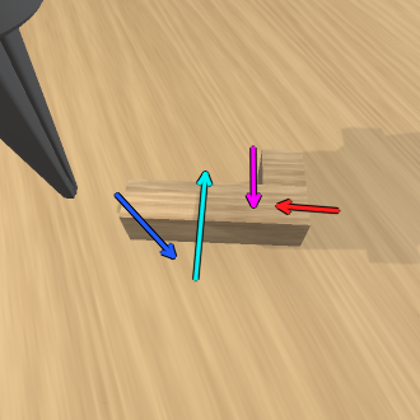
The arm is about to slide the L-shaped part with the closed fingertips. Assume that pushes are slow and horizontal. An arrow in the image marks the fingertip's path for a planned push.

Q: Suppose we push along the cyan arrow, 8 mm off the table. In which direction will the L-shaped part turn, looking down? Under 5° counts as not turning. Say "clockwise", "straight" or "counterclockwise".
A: clockwise
